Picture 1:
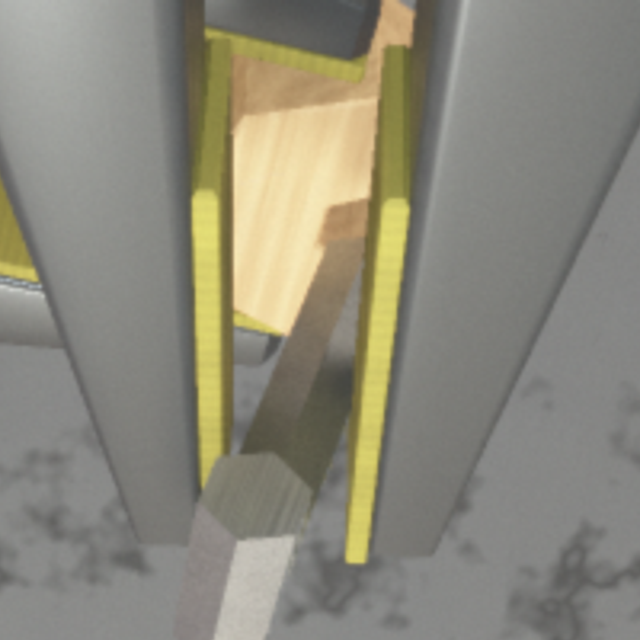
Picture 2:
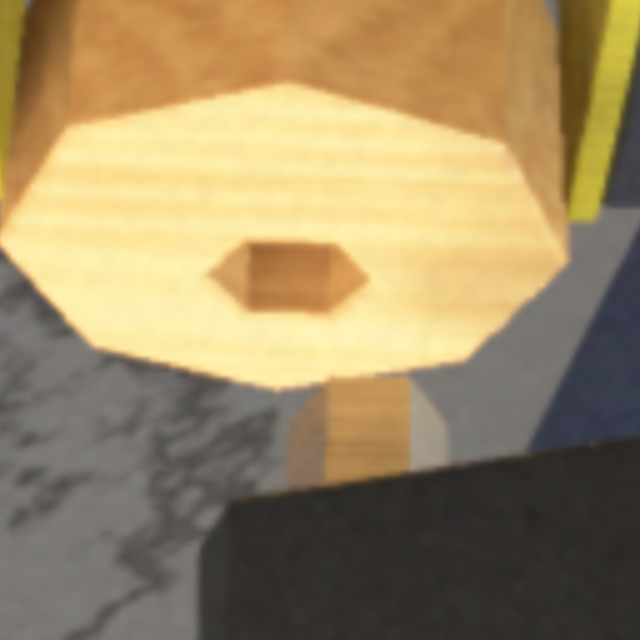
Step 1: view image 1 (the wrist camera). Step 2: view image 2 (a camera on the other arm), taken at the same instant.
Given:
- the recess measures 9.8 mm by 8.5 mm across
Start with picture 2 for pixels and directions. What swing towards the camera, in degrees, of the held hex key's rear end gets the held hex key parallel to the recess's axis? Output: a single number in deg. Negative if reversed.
-16
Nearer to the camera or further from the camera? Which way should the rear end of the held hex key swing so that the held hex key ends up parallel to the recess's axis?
Further
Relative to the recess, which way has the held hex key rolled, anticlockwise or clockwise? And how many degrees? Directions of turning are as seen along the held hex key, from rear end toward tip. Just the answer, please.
Anticlockwise, 3°
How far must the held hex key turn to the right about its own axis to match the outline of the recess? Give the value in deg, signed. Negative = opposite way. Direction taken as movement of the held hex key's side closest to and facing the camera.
3
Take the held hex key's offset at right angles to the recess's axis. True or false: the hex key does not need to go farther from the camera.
False
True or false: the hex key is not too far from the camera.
True
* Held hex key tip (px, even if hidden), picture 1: (363, 267)
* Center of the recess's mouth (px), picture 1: (364, 235)
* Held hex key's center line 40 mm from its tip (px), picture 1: (234, 588)
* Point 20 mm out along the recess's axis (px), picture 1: (364, 386)
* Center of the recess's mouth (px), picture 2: (288, 283)
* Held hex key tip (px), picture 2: (368, 417)
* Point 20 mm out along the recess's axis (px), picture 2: (277, 593)
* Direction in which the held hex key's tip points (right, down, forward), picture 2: [0.04, -0.74, 0.68]
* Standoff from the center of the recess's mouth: 9.5 mm
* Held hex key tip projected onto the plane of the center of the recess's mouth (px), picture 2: (371, 273)
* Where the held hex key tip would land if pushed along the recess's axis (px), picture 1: (363, 196)
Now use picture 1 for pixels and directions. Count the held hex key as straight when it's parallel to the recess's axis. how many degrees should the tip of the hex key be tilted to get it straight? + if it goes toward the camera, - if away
+3°
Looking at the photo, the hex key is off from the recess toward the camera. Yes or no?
Yes
